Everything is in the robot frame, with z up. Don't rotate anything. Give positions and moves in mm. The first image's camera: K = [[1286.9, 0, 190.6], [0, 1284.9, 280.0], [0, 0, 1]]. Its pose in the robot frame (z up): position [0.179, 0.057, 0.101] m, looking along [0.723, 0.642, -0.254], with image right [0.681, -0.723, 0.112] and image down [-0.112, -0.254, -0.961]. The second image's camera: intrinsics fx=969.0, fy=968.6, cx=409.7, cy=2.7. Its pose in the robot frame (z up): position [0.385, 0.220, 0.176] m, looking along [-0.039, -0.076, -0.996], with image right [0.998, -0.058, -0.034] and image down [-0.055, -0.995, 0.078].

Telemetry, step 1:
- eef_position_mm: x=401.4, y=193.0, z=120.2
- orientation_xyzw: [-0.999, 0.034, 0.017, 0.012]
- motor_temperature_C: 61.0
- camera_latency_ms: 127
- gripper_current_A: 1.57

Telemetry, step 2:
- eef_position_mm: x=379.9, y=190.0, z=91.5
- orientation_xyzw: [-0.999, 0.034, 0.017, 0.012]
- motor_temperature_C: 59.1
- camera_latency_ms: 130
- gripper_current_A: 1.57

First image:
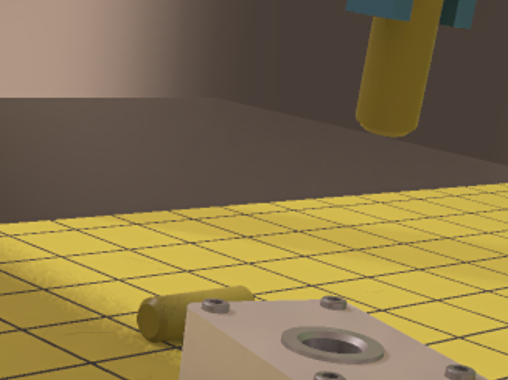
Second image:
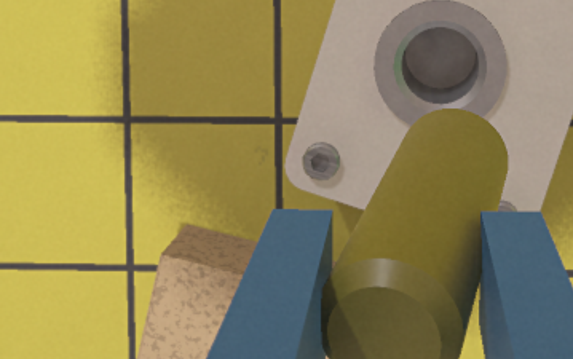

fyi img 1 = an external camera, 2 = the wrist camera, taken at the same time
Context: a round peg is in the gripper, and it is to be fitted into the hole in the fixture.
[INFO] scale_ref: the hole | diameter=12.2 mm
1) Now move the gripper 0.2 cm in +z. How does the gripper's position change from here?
x=0.0, y=0.0, z=2.0

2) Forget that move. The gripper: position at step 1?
x=401.4, y=193.0, z=120.2
